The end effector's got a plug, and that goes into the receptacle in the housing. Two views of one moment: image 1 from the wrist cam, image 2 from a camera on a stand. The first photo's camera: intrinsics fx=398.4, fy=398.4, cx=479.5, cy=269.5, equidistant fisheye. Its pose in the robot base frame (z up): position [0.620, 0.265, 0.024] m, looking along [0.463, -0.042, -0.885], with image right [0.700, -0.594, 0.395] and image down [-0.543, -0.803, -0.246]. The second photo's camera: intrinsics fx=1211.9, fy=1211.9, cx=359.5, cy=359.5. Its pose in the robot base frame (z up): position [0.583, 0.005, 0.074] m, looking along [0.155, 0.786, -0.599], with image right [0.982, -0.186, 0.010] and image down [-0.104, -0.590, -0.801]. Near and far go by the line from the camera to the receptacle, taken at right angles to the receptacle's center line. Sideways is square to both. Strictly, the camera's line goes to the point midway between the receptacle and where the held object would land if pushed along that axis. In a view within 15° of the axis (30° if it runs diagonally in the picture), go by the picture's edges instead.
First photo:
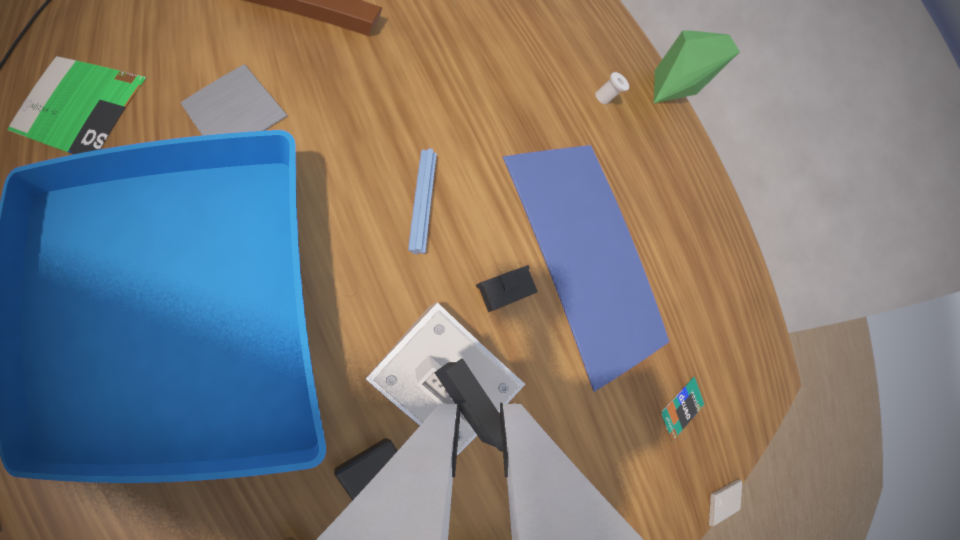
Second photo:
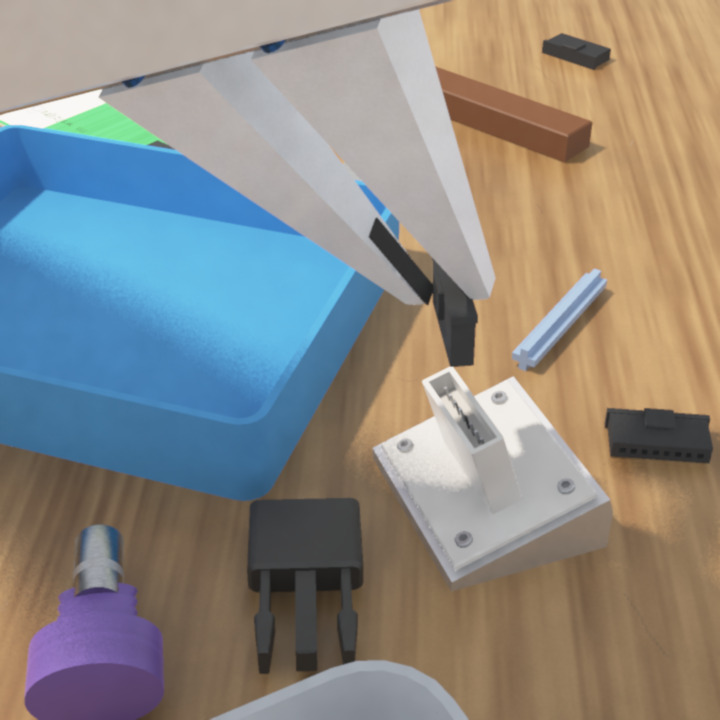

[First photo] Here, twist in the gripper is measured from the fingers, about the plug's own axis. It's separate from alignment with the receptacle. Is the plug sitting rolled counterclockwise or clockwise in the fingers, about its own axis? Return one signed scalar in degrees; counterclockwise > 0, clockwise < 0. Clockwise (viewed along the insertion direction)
35

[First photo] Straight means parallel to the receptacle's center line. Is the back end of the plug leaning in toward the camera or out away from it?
toward

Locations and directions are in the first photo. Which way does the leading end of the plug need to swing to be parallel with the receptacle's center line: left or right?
right

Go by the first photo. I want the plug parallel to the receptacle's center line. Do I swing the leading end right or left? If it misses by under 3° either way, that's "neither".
right

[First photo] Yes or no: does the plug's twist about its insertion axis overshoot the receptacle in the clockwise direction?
Yes

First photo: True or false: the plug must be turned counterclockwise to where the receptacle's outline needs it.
True

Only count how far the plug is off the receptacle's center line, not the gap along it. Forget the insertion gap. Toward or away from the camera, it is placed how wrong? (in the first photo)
Too much toward the camera
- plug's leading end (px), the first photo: [464, 402]
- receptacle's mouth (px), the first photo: [455, 402]
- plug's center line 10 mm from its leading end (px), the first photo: [476, 405]
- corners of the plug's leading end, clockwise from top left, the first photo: [433, 372], [447, 362], [494, 430], [481, 441]
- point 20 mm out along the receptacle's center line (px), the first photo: [464, 421]
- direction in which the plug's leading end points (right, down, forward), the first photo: [-0.37, 0.23, 0.90]
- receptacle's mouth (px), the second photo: [461, 408]
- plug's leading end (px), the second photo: [452, 333]
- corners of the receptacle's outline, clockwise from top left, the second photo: [428, 381], [449, 371], [497, 437], [474, 448]
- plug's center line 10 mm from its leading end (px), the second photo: [453, 298]
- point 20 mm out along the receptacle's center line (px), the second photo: [442, 351]
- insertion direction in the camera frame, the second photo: [0.28, 0.70, 0.66]
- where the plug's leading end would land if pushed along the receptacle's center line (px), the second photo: [470, 390]
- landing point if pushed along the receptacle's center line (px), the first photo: [455, 386]

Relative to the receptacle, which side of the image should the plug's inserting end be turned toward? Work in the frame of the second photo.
Right

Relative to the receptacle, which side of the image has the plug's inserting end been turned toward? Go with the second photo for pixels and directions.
Left
